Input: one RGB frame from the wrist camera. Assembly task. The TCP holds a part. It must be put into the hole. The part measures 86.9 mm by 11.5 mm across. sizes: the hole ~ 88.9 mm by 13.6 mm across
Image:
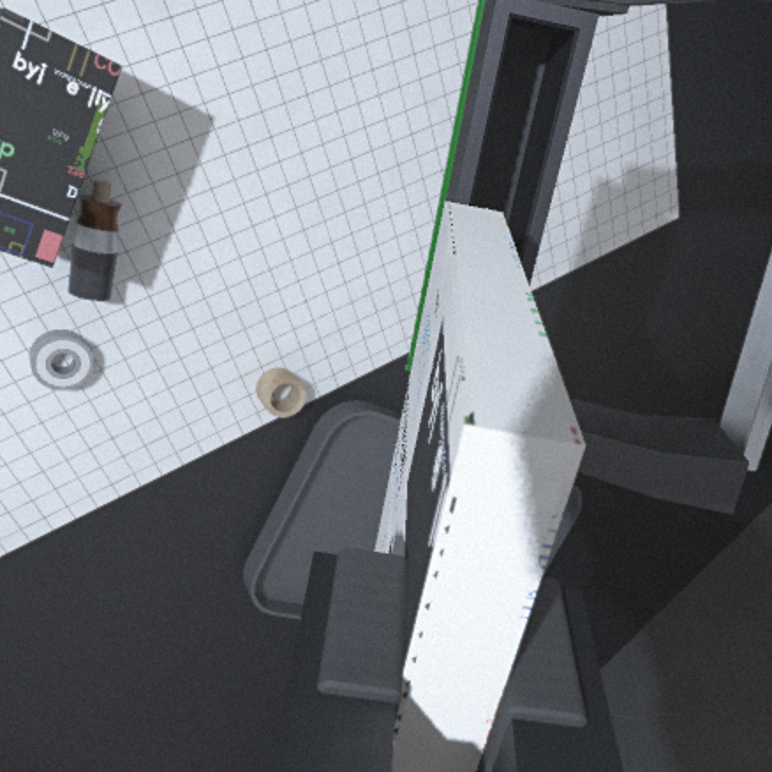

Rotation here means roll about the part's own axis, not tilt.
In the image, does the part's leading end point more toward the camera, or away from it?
away
